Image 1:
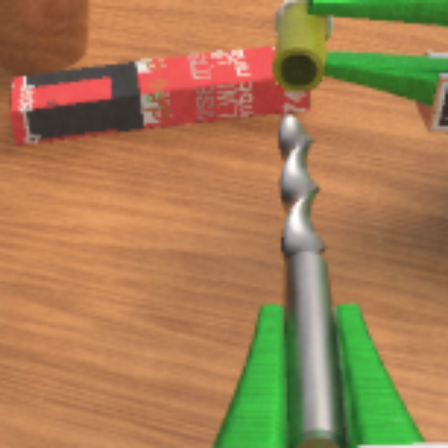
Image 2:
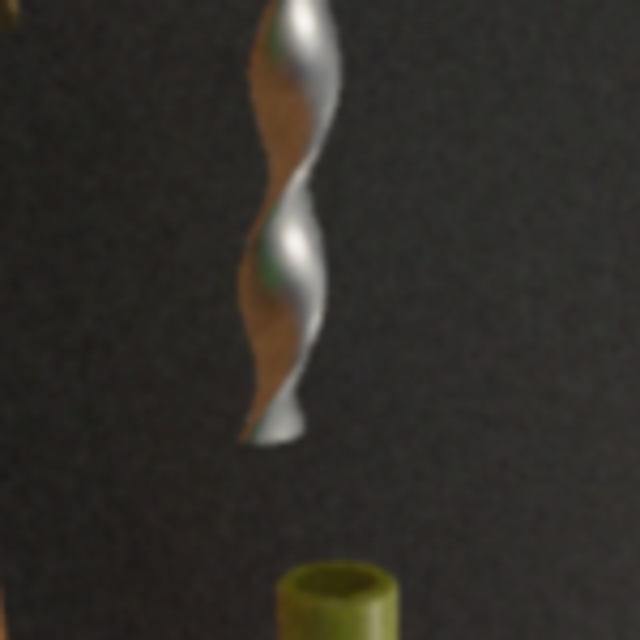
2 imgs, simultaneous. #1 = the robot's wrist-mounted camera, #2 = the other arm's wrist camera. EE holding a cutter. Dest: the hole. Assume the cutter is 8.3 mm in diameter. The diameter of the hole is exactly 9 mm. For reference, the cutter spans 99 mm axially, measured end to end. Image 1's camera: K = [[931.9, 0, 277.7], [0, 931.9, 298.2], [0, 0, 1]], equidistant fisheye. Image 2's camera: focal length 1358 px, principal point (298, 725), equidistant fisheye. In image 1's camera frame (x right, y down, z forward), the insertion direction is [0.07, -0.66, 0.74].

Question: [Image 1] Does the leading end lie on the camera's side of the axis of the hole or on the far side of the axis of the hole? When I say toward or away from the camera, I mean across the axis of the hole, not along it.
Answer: far side
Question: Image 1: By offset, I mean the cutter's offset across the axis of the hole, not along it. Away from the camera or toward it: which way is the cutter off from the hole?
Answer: away
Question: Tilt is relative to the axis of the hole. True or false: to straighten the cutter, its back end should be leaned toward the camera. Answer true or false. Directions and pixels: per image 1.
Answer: false
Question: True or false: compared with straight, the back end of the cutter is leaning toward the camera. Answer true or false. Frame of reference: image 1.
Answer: true
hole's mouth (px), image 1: (298, 70)
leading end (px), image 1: (295, 128)
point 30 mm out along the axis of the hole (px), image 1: (291, 136)
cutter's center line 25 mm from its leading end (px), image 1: (299, 184)
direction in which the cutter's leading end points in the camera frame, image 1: [-0.02, -0.61, 0.80]
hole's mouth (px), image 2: (336, 581)
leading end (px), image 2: (273, 433)
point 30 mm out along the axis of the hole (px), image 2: (331, 298)
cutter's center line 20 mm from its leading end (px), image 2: (284, 238)
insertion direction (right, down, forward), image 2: [0.03, 0.89, 0.46]
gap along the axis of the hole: 16.5 mm
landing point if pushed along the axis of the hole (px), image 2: (278, 586)
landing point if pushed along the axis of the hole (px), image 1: (299, 93)
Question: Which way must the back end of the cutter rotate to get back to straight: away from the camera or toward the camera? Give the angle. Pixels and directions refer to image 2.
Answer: Away from the camera, 4°
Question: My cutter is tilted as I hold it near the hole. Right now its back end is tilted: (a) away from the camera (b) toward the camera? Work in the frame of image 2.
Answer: b
